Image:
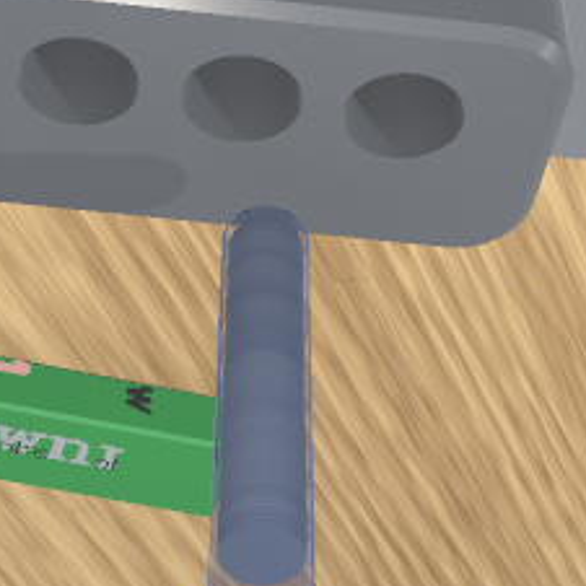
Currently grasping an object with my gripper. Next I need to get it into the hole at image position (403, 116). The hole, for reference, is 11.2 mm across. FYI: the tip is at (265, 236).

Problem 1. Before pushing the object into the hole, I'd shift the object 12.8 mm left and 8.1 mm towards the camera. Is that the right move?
Not yet. That move goes the wrong way. Tilt the object's back end 8.9° away from the camera, pivoting on its tip. Move the object 12.8 mm right and 8.1 mm towards the camera. Then guide it straight in.
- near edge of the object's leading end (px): (264, 205)
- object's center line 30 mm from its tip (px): (262, 483)
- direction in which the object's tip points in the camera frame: [0.02, -0.56, 0.83]

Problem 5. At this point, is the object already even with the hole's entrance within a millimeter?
no
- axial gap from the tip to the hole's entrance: 7.4 mm
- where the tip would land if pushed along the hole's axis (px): (266, 176)
